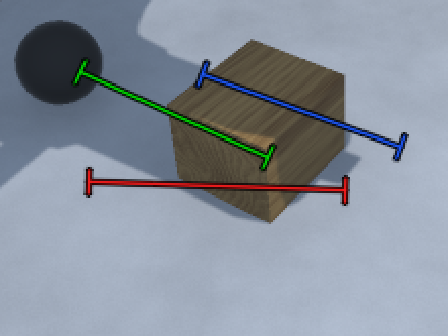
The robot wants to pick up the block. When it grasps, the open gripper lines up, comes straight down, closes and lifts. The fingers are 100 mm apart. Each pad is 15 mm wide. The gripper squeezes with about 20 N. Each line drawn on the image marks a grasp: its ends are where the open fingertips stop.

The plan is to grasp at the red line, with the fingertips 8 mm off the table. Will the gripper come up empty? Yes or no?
Yes
